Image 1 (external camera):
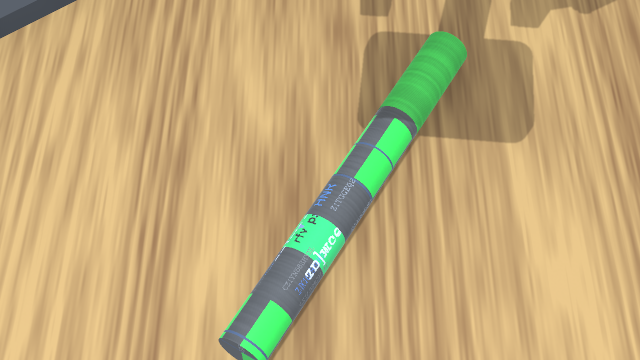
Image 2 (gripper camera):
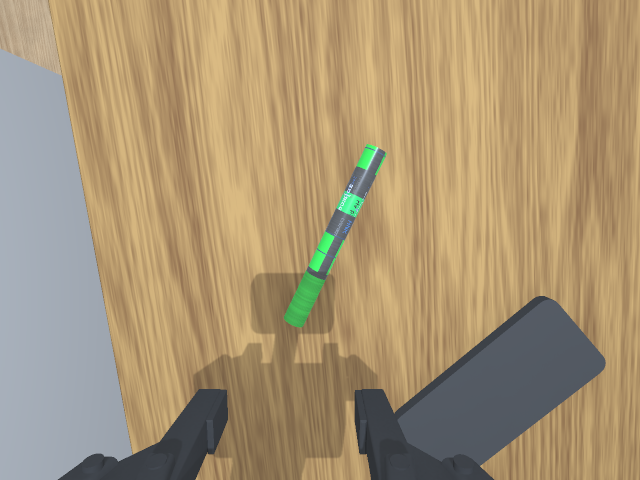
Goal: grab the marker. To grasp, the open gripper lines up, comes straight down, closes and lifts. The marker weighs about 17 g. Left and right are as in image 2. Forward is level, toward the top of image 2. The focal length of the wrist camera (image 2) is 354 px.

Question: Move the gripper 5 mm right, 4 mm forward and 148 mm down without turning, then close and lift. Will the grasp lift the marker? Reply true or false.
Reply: true

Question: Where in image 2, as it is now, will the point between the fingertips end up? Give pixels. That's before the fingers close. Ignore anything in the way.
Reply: [313, 280]
